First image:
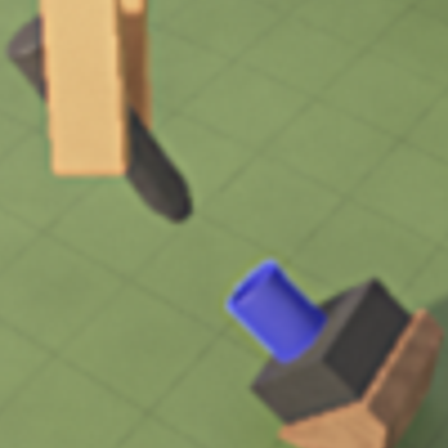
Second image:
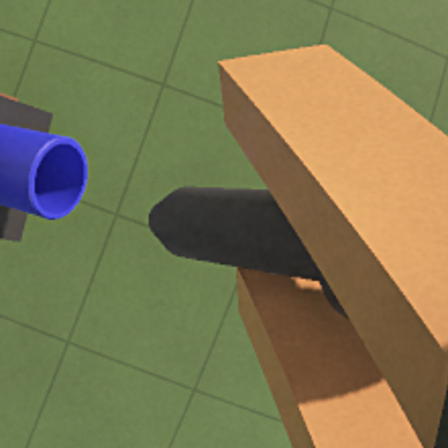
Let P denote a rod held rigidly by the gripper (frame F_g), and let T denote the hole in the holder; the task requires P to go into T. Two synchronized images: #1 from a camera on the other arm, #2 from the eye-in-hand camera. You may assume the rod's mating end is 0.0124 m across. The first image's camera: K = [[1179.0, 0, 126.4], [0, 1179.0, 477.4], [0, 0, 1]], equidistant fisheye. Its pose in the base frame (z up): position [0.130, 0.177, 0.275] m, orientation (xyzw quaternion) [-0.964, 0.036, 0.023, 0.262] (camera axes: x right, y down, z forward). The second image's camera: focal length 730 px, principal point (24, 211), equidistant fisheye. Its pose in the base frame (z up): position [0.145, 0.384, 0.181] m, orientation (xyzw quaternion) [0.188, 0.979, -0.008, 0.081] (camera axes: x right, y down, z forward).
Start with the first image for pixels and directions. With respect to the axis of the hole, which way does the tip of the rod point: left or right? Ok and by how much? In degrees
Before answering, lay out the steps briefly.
Tip at (183, 215)
50 mm back along its center line: (73, 71)
If it were straight, that would be at (44, 82)
The difference has a component of 26.8 px right
At about 4.0 px/mm, that's 26.8 / 4.0 = 6.7 mm
Its tail end leans asin(6.7 / 50) = 8° that way, so its tip points left
Answer: 8° left
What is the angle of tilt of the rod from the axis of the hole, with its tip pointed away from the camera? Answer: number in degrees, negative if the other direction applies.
21
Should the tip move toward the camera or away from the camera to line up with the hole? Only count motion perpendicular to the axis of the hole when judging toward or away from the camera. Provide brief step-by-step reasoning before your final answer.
The first image: tip at (183, 215), hole at (249, 284)
The second image: tip at (163, 219), hole at (60, 178)
Let g be the gap along the axis, d the offset away from the first image's camera, and s the offset to the right in the first image
s ≈ 0.6 mm
In the first image it looks 25.0 mm out along the axis: 0.98 g + 0.21 d = 25.0
In the second image it looks 2.5 mm across the axis (down is positive): 0.58 d + 0.82 s = 2.5
Solving: g = 24.8 mm, d = 3.5 mm
Answer: toward
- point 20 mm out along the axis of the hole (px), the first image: (196, 231)
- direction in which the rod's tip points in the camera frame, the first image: [0.55, 0.59, 0.60]
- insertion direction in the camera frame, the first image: [0.71, 0.65, 0.25]
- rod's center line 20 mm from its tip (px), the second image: (232, 227)
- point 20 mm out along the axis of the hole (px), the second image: (137, 198)
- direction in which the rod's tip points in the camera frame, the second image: [-0.39, -0.05, 0.92]
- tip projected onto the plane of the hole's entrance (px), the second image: (65, 192)
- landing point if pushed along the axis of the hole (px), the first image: (249, 280)
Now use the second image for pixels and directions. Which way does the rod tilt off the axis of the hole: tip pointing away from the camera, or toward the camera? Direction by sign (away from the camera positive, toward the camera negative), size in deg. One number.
22
